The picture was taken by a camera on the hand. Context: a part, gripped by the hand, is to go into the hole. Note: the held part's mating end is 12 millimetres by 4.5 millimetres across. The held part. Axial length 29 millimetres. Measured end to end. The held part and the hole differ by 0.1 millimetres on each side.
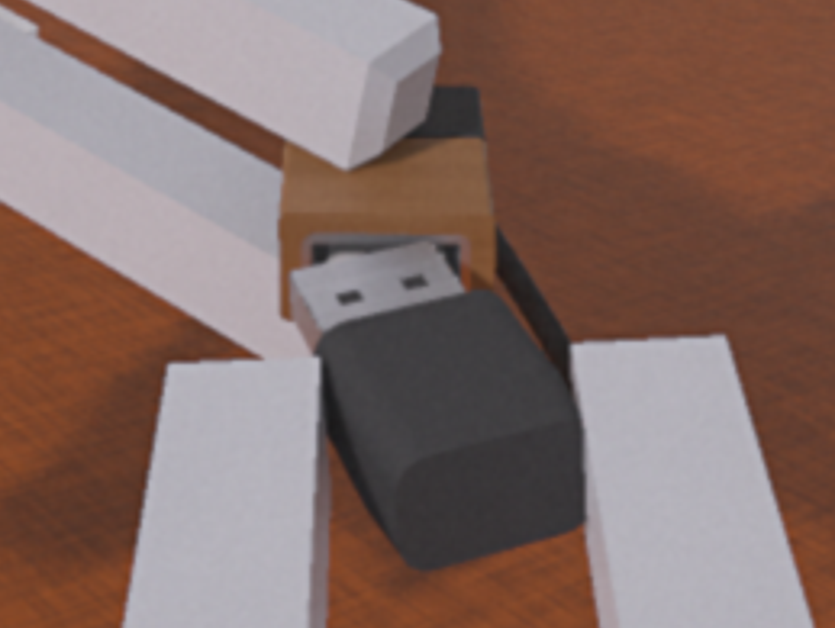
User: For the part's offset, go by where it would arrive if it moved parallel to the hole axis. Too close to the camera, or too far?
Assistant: Too close.

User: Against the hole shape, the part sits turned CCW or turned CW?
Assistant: CCW

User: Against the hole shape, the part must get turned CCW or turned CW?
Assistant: CW

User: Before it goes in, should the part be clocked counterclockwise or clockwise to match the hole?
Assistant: clockwise

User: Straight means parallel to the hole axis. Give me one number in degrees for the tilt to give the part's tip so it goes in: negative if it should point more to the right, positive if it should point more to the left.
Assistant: -18°

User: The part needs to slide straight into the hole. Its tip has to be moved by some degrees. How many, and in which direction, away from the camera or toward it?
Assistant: 2 degrees, toward the camera.

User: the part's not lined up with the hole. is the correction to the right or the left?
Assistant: to the right

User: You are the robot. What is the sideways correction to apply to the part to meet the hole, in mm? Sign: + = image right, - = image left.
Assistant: +2.0 mm
